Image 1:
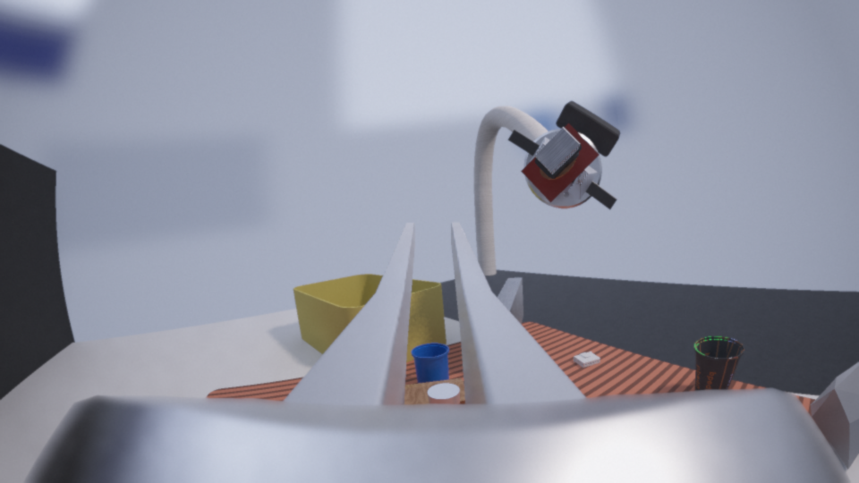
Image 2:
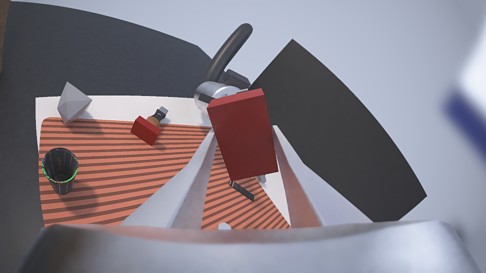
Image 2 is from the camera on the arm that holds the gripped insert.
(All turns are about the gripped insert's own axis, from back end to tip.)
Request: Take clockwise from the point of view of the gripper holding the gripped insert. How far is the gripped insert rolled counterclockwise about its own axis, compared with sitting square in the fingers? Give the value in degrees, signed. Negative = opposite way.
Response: +13
